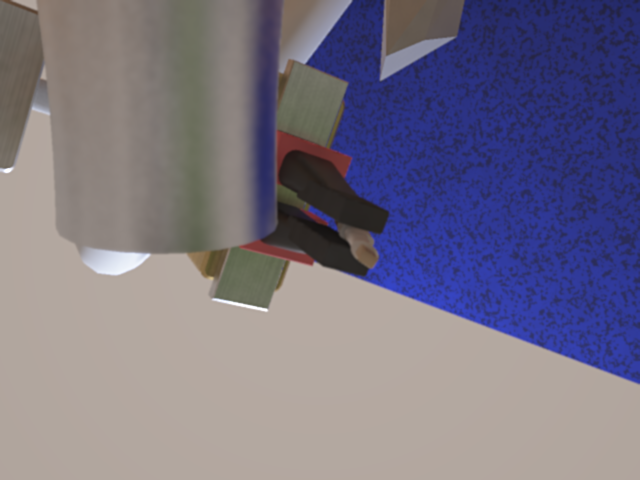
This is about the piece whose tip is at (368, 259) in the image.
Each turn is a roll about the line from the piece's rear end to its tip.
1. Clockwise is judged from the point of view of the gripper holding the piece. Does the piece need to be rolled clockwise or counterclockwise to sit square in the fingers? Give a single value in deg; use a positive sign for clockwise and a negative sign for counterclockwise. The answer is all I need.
14.0
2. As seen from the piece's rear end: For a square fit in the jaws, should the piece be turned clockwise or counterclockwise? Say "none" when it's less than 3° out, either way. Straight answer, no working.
clockwise
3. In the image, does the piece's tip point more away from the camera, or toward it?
toward
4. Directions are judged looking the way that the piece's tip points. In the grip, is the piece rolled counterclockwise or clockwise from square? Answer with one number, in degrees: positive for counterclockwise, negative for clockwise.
14.0
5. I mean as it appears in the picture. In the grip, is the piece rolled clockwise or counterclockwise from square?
clockwise
